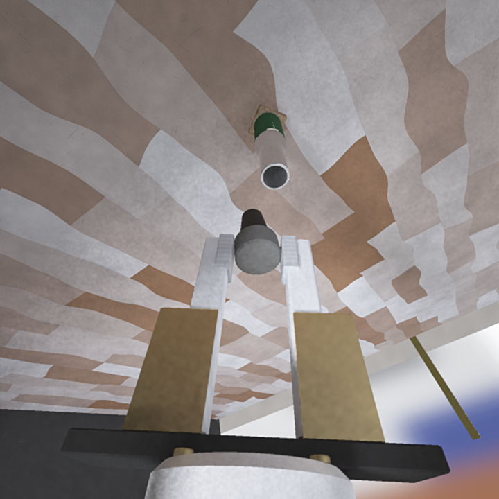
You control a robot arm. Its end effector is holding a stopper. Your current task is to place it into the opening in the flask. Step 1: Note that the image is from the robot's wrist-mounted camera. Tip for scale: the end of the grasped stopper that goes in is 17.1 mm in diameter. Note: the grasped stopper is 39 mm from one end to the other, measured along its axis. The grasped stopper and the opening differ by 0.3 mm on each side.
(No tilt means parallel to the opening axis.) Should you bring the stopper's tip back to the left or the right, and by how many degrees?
The right, 4°
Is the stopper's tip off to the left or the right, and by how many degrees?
The left, 4°
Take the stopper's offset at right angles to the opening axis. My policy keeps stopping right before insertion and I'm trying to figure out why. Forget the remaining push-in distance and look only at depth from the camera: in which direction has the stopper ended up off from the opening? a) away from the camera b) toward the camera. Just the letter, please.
a
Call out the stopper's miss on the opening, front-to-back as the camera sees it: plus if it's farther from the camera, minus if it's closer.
+3.7 mm
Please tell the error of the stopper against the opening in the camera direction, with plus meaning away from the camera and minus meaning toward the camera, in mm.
+3.7 mm
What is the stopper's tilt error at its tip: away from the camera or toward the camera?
The tip is off by 3° away from the camera.
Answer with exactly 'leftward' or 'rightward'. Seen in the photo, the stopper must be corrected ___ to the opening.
rightward
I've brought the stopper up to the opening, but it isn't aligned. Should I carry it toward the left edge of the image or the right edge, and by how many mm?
The right edge, 17.2 mm
